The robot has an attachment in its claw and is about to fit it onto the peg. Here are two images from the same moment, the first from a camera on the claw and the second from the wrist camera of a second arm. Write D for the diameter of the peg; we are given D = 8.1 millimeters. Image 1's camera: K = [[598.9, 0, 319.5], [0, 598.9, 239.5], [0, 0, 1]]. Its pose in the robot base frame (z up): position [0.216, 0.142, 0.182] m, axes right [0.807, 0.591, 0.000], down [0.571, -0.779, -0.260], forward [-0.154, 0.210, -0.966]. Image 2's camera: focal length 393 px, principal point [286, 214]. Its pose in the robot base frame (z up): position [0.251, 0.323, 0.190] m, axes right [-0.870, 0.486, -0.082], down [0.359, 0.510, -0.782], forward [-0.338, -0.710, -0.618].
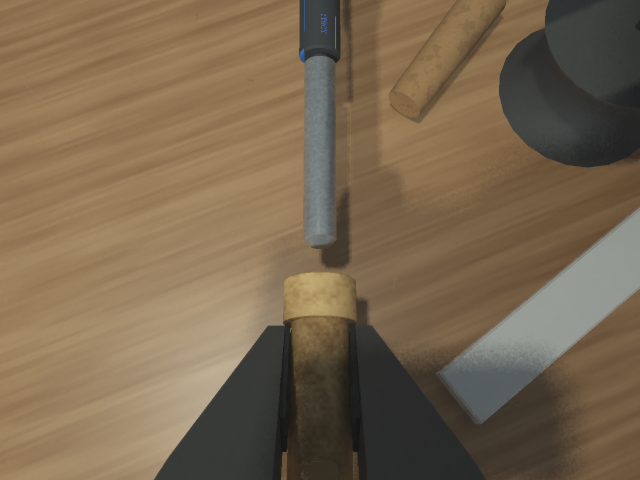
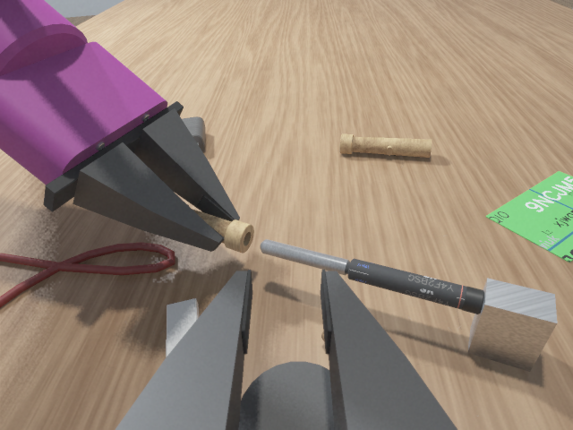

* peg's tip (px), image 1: [319, 246]
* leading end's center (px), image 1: [320, 281]
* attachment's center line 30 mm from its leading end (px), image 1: [320, 416]
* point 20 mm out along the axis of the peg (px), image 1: [319, 331]
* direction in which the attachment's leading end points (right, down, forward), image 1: [0.00, -0.94, 0.34]
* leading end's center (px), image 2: [247, 238]
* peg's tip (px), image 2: [261, 245]
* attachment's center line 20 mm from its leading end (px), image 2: [216, 229]
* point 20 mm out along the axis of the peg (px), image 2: [231, 237]
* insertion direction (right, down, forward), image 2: [0.91, 0.20, -0.37]
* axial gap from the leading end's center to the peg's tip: 9 mm
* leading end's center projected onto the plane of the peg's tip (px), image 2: [261, 242]
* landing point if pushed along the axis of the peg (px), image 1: [320, 244]
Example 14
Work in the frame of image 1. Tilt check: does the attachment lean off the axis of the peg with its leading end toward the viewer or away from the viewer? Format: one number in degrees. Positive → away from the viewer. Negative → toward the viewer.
5
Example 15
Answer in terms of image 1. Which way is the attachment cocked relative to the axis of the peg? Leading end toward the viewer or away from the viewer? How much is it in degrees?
away, 5°
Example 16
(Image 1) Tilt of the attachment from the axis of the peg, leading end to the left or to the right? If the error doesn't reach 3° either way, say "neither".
neither
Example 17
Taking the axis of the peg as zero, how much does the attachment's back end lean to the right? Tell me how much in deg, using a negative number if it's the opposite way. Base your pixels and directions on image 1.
0
